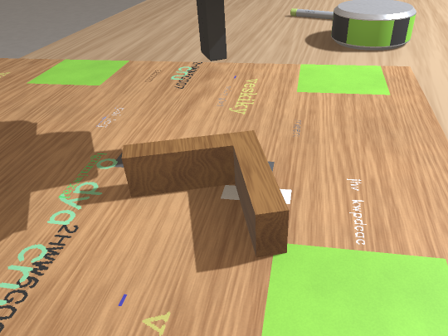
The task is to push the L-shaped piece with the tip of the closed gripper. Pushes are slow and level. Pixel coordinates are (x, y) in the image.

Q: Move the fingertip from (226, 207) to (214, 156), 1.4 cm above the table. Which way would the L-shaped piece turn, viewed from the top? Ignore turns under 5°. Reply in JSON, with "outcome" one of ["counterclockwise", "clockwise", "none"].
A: {"outcome": "none"}

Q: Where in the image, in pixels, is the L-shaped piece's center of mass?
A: (220, 176)

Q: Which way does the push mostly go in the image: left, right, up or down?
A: up
